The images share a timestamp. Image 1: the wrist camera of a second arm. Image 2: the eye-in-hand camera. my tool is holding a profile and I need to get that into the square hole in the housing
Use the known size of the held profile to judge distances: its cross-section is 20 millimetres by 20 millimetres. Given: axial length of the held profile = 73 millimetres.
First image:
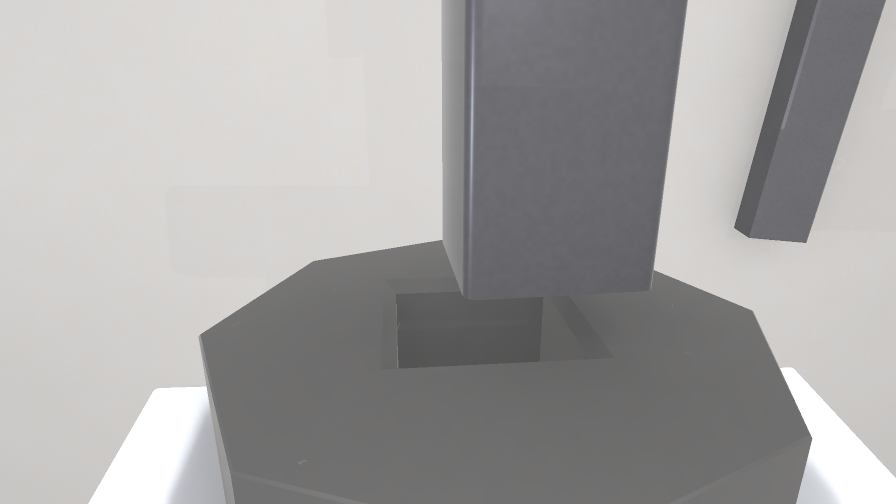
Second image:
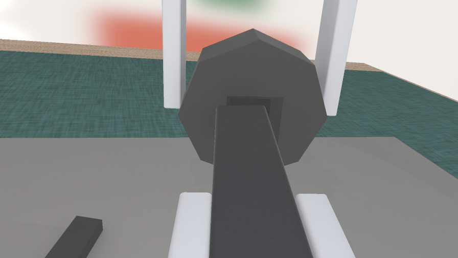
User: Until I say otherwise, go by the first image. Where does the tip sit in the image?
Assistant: [535, 261]

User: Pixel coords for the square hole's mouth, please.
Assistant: [482, 312]

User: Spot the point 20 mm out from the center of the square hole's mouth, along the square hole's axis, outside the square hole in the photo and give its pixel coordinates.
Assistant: [485, 147]

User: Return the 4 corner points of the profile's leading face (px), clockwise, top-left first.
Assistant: [441, 238], [587, 232], [656, 290], [464, 300]

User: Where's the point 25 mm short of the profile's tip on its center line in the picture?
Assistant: [547, 33]

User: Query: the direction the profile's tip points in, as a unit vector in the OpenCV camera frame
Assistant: [0.00, 0.94, 0.33]

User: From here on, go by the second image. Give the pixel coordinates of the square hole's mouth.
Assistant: [253, 122]

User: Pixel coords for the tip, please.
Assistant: [240, 127]

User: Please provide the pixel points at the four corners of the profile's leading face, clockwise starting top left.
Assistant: [215, 105], [265, 105], [263, 147], [217, 148]

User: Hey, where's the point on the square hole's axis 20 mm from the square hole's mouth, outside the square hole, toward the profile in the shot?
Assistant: [258, 145]

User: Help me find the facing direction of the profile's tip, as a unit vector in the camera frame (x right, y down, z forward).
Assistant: [-0.02, -0.47, 0.88]

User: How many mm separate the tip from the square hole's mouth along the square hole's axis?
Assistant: 6.7 mm

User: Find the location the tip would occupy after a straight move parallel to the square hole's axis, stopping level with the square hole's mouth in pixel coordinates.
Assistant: [239, 120]

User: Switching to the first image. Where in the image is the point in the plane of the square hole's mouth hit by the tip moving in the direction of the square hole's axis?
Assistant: [533, 313]

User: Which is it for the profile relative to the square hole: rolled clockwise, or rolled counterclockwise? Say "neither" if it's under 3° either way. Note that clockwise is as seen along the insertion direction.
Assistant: neither

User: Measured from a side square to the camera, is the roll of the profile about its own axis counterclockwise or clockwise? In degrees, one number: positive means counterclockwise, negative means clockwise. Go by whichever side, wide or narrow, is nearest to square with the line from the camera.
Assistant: 17

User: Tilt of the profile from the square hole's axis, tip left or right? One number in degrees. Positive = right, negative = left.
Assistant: 0

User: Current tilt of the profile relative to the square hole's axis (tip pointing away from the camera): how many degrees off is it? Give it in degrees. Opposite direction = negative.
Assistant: 0
